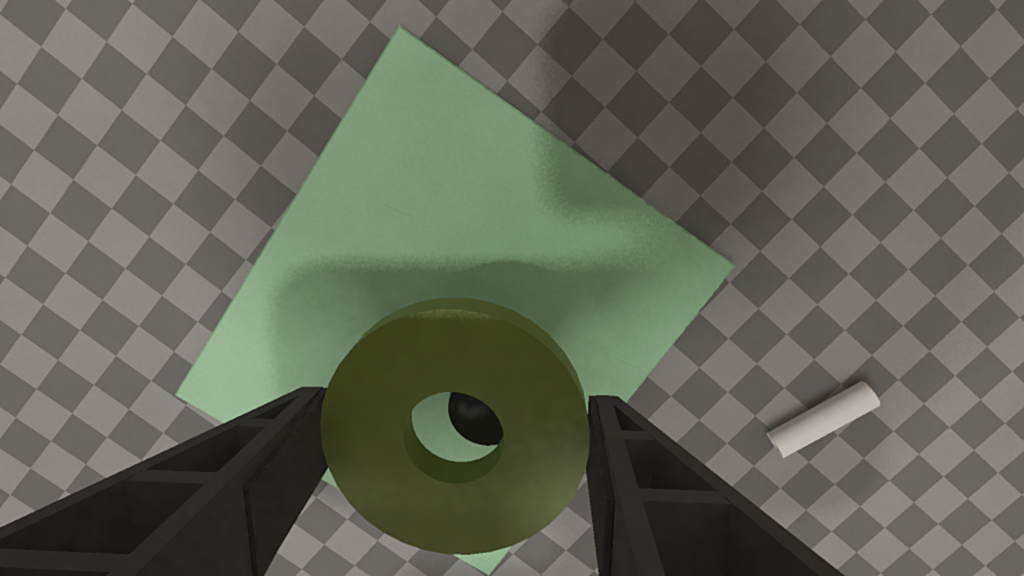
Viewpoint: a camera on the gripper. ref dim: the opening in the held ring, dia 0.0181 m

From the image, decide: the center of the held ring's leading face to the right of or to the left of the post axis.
Left
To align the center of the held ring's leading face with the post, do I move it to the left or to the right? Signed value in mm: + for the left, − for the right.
-6
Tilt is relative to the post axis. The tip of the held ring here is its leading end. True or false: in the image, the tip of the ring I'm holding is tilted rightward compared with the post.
True
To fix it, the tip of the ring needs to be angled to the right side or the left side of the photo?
It needs to be angled to the left side.
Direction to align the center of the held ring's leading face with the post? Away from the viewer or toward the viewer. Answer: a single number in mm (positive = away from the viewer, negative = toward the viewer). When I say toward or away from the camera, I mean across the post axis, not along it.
2
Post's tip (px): (489, 408)
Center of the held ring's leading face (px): (459, 419)
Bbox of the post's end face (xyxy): [448, 370, 530, 445]
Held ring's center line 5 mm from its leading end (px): (455, 431)
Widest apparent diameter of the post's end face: 82 px
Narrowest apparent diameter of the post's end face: 75 px
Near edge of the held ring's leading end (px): (466, 297)
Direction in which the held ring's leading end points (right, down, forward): [0.06, -0.25, 0.97]
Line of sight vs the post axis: 26 deg
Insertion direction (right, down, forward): [-0.01, -0.25, 0.97]
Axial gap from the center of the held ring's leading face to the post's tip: 10 mm
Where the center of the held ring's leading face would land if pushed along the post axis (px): (461, 397)
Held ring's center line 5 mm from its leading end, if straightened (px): (457, 431)
